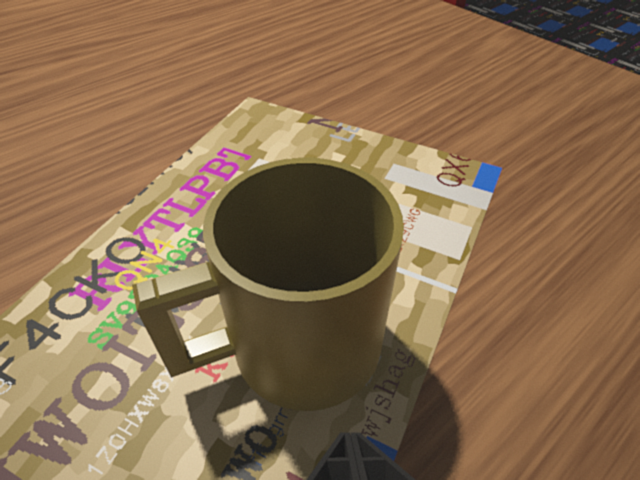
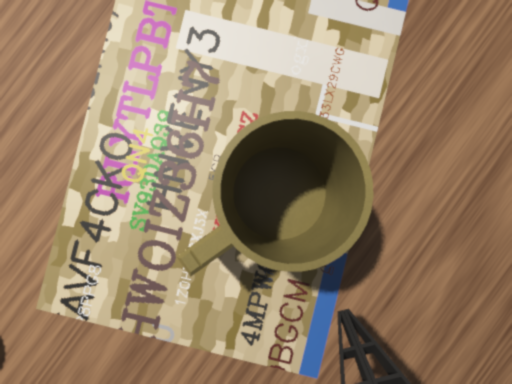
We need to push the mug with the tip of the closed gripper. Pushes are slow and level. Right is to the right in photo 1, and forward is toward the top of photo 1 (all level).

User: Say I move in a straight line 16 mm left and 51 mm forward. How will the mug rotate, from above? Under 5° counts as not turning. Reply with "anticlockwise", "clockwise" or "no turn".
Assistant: no turn

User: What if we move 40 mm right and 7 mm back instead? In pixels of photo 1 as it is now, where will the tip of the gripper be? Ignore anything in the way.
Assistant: (489, 470)

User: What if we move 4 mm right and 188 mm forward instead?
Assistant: (341, 106)

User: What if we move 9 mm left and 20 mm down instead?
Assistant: (320, 466)

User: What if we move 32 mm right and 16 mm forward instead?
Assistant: (446, 395)
